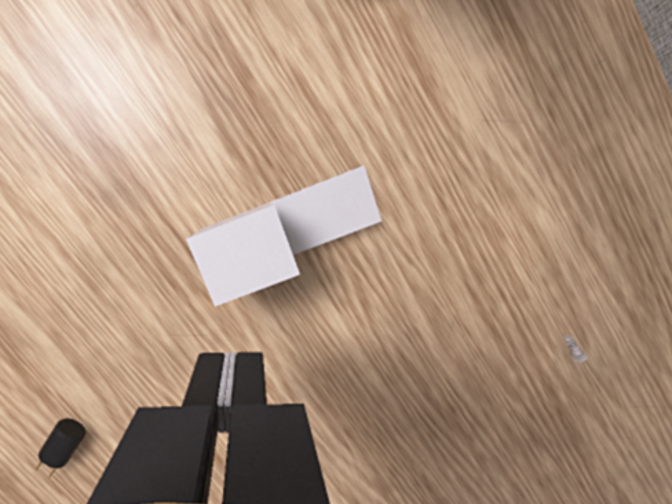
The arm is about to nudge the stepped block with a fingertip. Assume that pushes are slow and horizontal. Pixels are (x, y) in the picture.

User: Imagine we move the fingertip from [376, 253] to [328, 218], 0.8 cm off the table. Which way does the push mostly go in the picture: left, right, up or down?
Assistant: left

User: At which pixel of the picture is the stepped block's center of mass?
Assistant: [260, 240]

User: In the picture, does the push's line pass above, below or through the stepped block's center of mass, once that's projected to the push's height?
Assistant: Above it

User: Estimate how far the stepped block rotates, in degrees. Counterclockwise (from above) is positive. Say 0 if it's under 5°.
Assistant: 20
